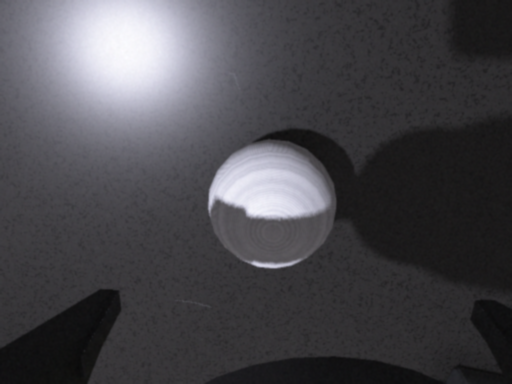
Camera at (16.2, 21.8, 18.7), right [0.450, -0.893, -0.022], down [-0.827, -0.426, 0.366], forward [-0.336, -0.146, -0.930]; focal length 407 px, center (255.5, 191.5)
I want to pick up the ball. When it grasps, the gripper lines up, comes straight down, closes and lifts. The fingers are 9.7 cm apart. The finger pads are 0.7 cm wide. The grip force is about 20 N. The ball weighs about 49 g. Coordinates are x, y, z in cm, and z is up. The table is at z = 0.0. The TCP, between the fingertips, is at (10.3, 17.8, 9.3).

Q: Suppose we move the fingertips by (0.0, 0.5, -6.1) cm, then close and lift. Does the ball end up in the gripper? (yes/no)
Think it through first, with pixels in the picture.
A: Open fingertips: (157, 204) and (391, 210)
Their height above the table: 3.2 cm
Way in: clear.
The fingers overlap it by 2.2 cm from their tips.
Width at the pads: 5.1 cm
Once gripped, the pads press on it about 10° from head-on.
Weight: about 49 g
Center of mass: (271, 203), 0.1 cm horizontally from the middle of where it's gripped
The pads can hold that.
Answer: yes
